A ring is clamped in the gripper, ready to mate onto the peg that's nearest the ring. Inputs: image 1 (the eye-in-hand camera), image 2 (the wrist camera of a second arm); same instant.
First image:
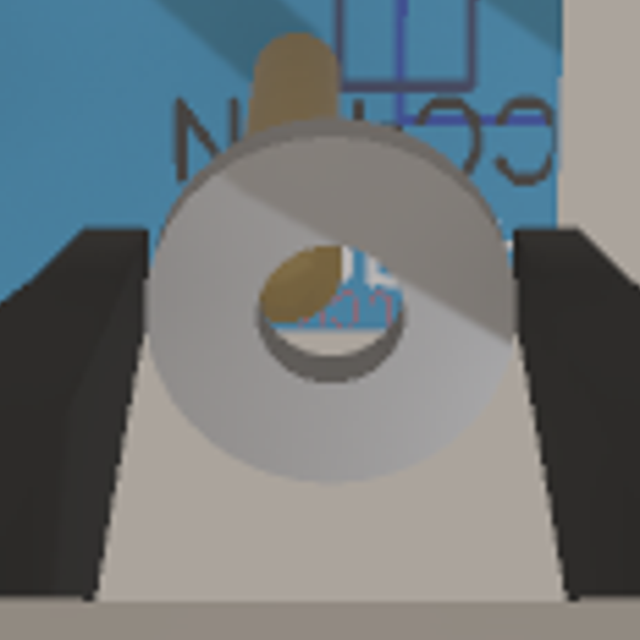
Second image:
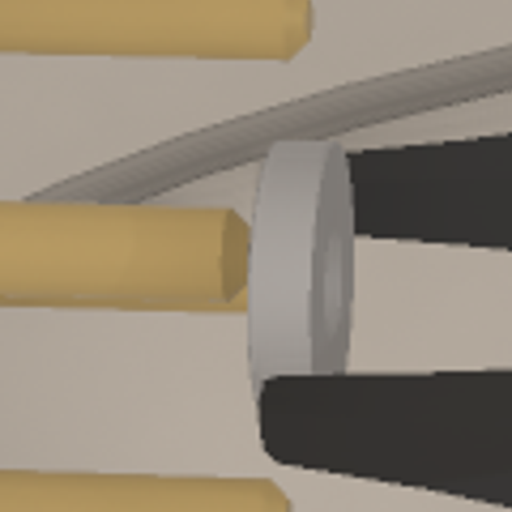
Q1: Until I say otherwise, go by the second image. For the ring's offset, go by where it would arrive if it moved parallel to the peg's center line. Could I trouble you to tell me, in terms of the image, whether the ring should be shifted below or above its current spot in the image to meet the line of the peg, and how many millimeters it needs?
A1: Above, 2.1 mm
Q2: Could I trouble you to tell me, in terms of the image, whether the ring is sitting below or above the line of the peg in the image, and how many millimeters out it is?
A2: Below, 2.1 mm
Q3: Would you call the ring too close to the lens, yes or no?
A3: Yes
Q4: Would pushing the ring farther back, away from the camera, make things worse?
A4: No
